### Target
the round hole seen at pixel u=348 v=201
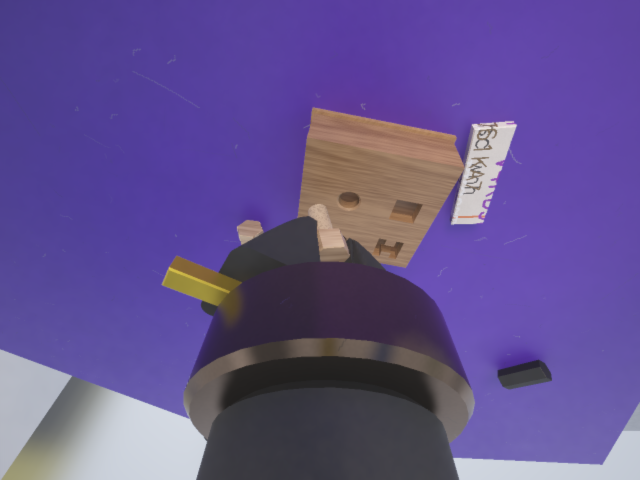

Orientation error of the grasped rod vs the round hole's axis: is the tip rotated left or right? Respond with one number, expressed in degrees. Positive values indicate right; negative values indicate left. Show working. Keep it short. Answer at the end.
Tip at [317, 209]
30 mm back along its center line: [329, 252]
If it were straight, that would be at [309, 250]
The difference has a component of 19.8 px right
At about 2.1 px/mm, that's 19.8 / 2.1 = 9.4 mm
Its tail end leans asin(9.4 / 30) = 18° that way, so its tip points left
Answer: -18
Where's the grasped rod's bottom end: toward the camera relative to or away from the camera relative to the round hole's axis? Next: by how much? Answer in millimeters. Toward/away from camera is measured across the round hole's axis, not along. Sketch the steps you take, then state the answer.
Tip at [317, 209], round hole at [348, 201]
Gap along the axis ≈ 7.8 mm
Pushed straight in, it lands at [318, 200]
Its miss has a component of 3.3 px away from the camera
Scale that way ≈ 1.41 px/mm
Offset = 3.3 / 1.41 = 2.3 mm
Answer: 2.3 mm away
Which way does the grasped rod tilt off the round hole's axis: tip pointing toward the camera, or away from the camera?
Toward
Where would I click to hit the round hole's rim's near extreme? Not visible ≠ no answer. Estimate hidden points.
[350, 193]
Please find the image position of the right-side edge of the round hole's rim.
[359, 202]
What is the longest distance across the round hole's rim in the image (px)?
21
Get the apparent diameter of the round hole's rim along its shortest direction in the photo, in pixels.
16
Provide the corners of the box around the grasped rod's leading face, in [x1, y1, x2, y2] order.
[309, 204, 324, 215]
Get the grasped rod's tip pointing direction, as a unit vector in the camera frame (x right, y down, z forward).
[-0.20, -0.74, 0.64]
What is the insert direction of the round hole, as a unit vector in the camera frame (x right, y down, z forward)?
[0.11, -0.71, 0.70]
